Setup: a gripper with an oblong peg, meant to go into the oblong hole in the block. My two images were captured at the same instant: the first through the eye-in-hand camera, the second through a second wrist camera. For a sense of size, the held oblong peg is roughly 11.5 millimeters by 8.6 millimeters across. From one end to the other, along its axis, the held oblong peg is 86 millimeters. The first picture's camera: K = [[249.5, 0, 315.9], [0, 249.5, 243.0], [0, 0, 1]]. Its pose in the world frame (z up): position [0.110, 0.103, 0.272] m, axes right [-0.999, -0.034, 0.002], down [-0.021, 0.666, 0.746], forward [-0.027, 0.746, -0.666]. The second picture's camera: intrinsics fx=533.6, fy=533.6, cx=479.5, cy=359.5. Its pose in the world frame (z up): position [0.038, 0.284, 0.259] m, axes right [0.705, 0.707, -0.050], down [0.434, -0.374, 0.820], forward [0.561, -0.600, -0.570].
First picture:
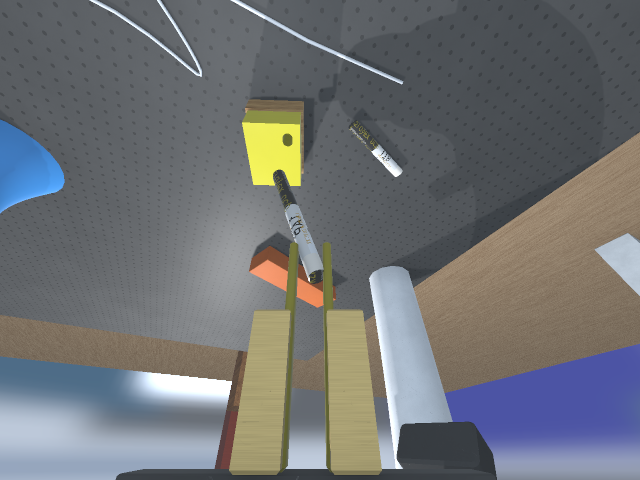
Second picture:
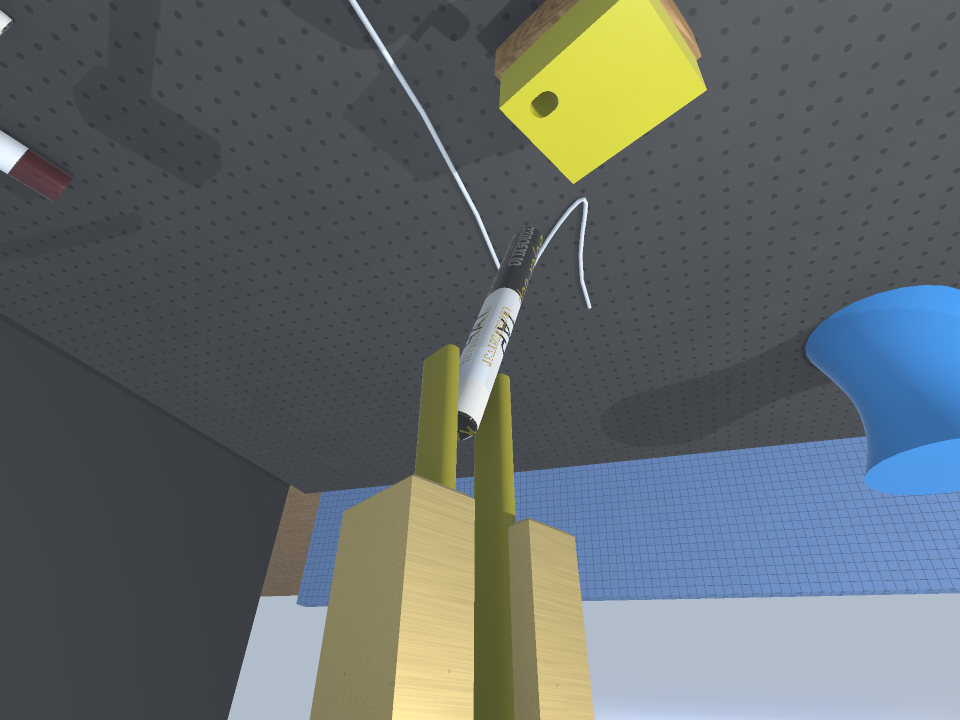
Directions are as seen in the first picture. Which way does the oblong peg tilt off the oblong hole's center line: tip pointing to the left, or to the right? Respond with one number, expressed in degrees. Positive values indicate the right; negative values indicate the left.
-18
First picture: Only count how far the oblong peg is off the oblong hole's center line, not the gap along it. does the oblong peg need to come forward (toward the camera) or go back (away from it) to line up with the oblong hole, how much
back, 8.9 mm
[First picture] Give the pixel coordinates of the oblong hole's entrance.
[287, 140]
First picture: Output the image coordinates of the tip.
[279, 176]
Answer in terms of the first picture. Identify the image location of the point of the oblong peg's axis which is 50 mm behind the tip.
[297, 225]
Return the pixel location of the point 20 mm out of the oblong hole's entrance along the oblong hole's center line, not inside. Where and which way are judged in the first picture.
[285, 150]
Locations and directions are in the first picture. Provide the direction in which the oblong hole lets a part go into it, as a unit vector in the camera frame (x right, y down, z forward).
[0.00, -0.75, 0.67]
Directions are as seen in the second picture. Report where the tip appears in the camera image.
[527, 240]
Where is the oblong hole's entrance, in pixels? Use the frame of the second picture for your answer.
[544, 104]
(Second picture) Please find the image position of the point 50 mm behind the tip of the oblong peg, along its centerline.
[492, 329]
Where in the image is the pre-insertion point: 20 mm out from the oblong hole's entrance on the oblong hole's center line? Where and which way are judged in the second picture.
[545, 133]
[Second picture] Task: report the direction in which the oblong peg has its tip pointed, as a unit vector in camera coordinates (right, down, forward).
[0.25, -0.64, 0.72]
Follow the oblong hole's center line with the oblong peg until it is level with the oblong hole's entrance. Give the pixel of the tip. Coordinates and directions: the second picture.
[527, 119]
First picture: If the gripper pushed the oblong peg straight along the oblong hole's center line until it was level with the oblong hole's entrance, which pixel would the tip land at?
[287, 130]
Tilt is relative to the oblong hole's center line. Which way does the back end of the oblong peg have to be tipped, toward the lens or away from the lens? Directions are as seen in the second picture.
Away from the lens
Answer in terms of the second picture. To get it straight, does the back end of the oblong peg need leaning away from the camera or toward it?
Away from the camera
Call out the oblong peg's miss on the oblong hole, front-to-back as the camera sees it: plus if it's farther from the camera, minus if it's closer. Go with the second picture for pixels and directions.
+5.8 mm
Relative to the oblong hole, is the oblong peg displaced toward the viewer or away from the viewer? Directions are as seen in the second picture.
Away from the viewer
